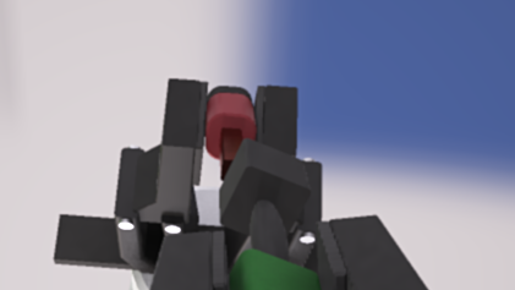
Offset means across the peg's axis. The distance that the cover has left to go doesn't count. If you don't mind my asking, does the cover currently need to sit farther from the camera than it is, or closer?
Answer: closer
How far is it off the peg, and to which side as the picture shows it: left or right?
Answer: 6.4 mm to the right
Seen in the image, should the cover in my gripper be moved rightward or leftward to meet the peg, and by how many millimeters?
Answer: Leftward, 6.4 mm
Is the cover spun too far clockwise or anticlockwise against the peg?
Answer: clockwise
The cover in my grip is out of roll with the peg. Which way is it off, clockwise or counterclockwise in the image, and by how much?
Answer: Clockwise, by 18°.
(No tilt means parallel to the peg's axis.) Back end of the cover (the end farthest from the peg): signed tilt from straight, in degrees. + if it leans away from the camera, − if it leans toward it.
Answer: 2°
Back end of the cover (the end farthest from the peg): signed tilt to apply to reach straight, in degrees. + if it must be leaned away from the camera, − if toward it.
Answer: -2°
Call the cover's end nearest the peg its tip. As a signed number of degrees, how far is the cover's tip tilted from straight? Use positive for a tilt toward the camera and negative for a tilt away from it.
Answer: +2°
